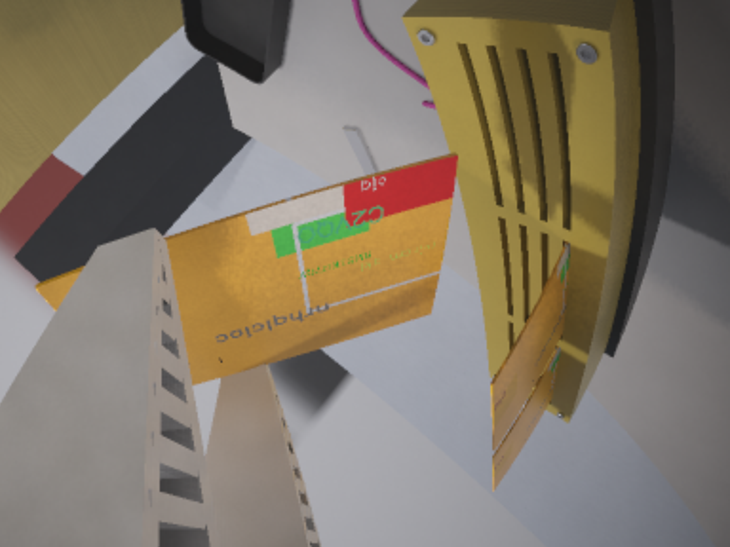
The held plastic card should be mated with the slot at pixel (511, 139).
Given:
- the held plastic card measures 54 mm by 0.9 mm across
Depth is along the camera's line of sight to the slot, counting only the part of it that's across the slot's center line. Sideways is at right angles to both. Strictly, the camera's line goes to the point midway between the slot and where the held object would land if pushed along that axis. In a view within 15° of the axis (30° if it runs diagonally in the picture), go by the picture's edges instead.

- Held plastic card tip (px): (444, 247)
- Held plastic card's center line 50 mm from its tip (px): (241, 308)
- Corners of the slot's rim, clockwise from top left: (485, 45), (495, 45), (525, 214), (517, 212)
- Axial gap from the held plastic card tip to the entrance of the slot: 39 mm
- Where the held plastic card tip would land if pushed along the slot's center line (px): (505, 144)
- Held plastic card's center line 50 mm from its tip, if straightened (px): (316, 421)

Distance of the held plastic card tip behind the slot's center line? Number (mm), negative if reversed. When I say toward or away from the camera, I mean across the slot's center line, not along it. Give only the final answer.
3

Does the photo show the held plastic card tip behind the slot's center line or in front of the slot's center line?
Behind

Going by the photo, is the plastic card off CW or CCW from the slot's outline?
It's off 12° CW.

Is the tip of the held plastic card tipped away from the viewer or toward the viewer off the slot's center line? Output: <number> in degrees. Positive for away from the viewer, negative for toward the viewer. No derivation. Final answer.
-1

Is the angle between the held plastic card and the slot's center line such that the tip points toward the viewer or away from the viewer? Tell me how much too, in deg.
Toward, 1°

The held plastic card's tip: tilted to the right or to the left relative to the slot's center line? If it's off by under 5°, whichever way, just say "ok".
Right
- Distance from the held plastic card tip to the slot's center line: 3 mm
